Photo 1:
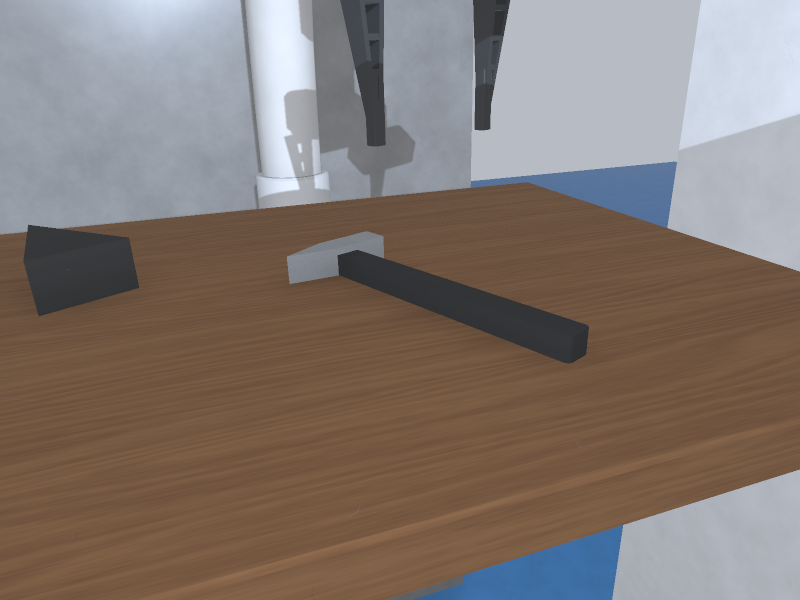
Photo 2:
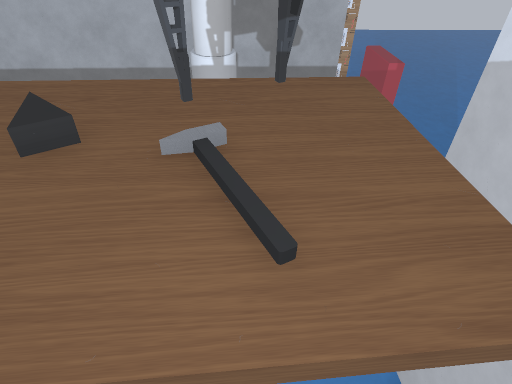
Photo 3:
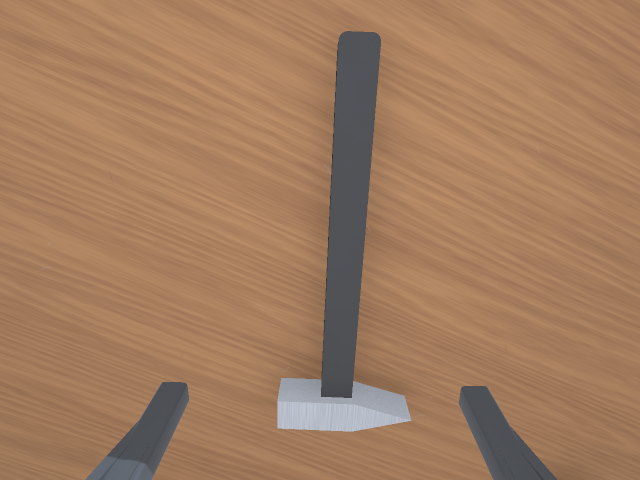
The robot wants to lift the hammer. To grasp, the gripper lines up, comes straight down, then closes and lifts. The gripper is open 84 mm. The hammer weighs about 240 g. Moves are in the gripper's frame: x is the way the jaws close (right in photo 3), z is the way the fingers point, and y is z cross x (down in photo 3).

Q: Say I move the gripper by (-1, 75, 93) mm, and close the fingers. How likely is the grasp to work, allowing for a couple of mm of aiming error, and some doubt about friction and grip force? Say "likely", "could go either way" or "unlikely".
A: likely

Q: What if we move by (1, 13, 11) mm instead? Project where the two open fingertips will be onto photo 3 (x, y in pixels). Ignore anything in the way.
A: (206, 400) and (446, 403)

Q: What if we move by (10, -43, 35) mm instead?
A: (235, 226) and (467, 228)
